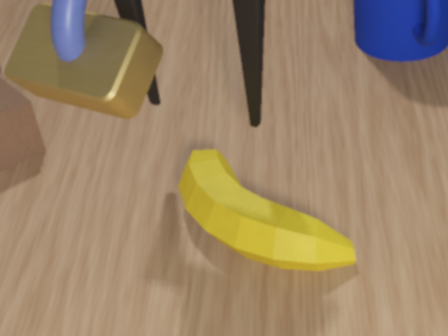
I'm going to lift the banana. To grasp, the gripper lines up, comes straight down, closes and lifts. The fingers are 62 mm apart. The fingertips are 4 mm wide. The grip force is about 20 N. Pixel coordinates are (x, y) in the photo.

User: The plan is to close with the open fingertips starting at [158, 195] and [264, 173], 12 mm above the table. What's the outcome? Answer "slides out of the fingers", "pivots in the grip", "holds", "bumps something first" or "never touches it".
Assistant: holds
